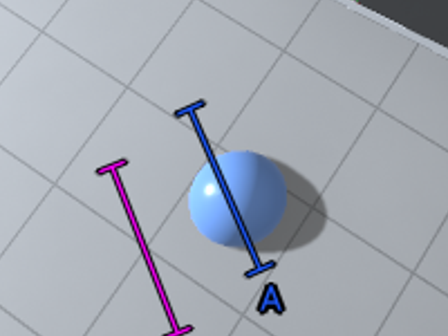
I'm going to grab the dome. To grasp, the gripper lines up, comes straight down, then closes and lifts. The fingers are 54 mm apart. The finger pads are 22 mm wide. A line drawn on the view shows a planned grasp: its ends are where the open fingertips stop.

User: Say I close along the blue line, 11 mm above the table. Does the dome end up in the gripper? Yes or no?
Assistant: No
